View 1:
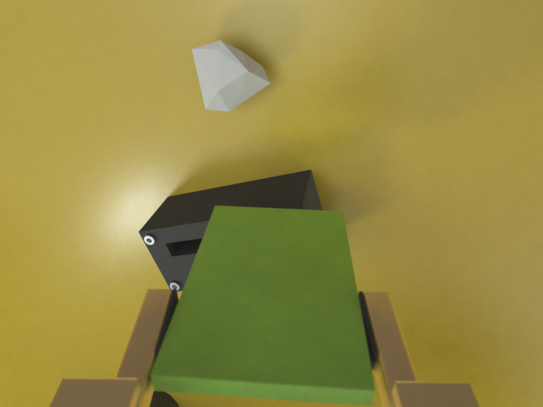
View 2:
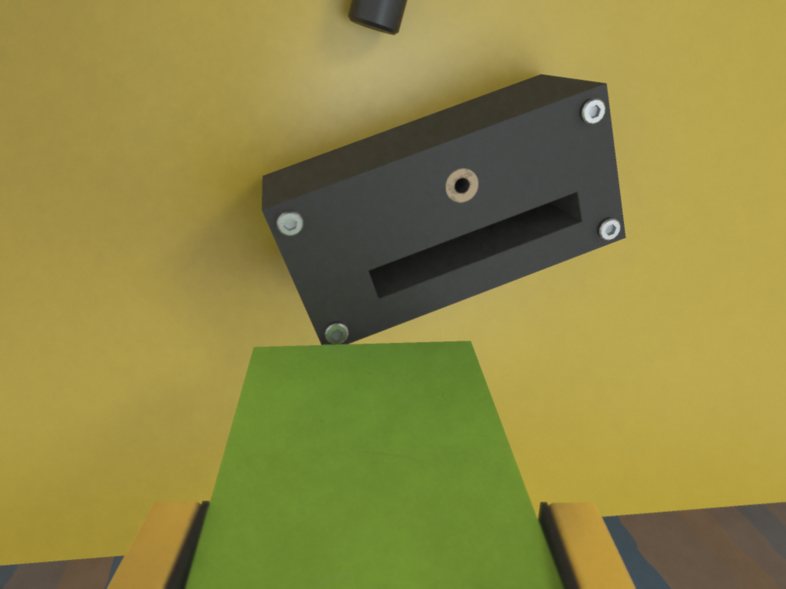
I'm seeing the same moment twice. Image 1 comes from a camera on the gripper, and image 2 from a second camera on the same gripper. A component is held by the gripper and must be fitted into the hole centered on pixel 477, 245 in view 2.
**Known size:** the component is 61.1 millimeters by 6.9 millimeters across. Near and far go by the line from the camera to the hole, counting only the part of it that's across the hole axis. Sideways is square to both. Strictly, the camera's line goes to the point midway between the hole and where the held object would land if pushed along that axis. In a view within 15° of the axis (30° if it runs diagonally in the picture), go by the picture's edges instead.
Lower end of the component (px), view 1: (278, 214)
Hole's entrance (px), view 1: (217, 243)
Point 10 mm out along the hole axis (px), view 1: (212, 254)
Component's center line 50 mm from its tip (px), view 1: (271, 284)
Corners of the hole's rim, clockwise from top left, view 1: (165, 243), (269, 228), (274, 243), (171, 256)
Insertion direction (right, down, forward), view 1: [0.20, -0.52, 0.83]
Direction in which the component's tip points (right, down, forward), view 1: [0.07, -0.50, 0.87]
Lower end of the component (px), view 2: (363, 353)
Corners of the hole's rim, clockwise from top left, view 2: (368, 270), (577, 192), (581, 221), (378, 298)
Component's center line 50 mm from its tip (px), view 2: (369, 485)
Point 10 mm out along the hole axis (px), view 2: (490, 258)
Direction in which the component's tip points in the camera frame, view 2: [-0.07, -0.45, 0.89]
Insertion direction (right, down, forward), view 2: [-0.20, -0.41, 0.89]
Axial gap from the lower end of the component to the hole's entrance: 6.5 mm
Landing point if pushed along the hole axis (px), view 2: (360, 342)
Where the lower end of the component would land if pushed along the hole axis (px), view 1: (280, 207)
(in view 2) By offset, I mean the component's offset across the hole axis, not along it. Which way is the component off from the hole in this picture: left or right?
left
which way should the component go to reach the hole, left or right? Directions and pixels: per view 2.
right
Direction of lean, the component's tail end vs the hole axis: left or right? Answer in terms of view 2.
Left
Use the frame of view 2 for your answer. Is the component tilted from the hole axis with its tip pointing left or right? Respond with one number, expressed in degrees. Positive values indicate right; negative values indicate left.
8
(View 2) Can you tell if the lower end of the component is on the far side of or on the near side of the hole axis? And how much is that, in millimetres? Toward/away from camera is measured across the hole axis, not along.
Far side, 8.1 mm
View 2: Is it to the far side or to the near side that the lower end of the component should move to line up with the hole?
Near side
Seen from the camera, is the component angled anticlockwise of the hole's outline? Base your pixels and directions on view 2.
No
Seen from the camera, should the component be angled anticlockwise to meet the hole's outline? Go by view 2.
Yes
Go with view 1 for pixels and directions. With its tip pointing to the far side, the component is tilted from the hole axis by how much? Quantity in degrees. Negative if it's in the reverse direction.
4
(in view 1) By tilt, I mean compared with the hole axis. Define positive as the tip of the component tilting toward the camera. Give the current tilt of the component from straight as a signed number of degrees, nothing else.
-4
